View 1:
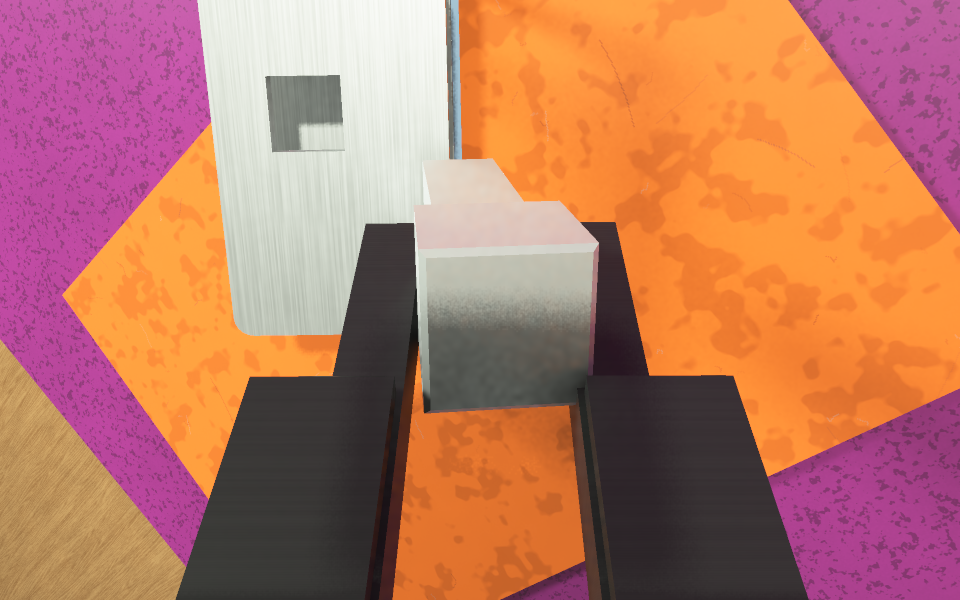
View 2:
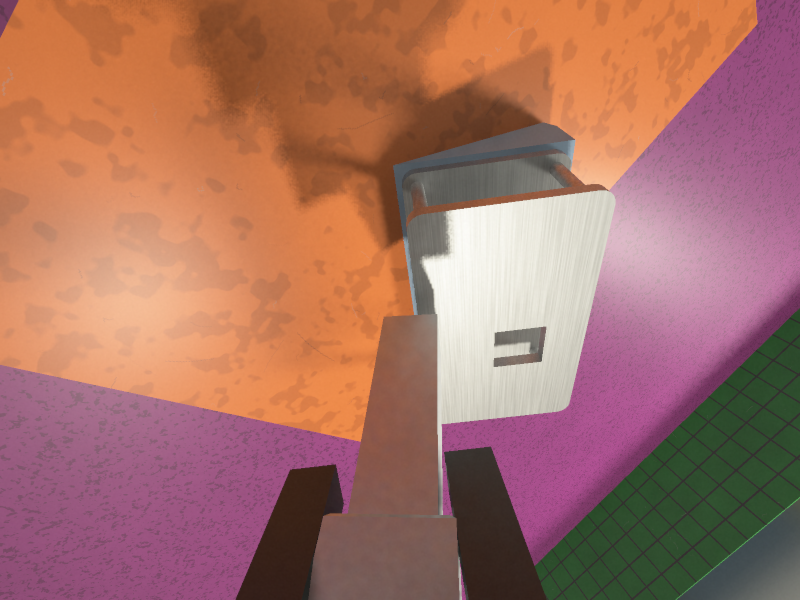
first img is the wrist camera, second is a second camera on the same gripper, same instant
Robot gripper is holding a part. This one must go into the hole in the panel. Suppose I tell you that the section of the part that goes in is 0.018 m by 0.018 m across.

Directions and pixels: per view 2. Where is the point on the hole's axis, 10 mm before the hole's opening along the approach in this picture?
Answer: (526, 366)

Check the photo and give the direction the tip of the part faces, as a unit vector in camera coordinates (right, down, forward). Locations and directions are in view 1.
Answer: [-0.10, -0.34, 0.94]

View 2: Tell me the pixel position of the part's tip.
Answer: (413, 335)

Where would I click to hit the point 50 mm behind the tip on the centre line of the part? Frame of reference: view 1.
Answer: (477, 246)

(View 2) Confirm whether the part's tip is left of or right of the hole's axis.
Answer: left

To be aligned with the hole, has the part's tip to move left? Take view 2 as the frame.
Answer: no

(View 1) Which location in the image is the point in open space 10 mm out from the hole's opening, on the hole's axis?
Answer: (296, 116)

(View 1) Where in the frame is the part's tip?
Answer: (458, 194)

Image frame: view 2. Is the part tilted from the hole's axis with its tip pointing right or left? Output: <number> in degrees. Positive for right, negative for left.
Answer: 5

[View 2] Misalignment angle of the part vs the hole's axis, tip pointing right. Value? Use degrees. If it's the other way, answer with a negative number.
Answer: 5

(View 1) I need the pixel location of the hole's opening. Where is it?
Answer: (305, 114)

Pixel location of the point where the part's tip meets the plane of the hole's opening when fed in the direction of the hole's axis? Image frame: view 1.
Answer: (459, 189)

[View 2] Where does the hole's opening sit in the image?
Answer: (518, 347)

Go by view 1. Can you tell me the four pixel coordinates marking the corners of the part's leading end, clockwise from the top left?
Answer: (422, 160), (492, 158), (492, 226), (424, 229)

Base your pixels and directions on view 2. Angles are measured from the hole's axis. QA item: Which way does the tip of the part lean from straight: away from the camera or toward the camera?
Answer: The tip leans 4° away from the camera.

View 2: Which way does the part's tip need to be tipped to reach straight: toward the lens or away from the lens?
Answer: Toward the lens, by 4°.

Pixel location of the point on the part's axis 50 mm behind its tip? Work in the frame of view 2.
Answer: (402, 471)

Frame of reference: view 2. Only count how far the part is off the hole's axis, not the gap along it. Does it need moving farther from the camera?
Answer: Yes.

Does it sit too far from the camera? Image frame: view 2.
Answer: No.

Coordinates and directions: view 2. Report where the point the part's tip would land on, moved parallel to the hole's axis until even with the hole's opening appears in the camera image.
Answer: (411, 320)

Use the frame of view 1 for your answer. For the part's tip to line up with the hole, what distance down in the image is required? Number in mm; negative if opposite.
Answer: -20

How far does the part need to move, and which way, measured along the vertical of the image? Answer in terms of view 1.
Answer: 20 mm toward the top
